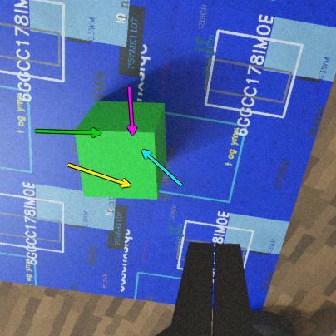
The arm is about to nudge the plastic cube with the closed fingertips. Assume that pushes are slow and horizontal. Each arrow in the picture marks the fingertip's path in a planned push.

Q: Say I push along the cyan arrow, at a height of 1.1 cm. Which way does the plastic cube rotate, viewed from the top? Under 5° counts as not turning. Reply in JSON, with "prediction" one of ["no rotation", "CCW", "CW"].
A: {"prediction": "no rotation"}
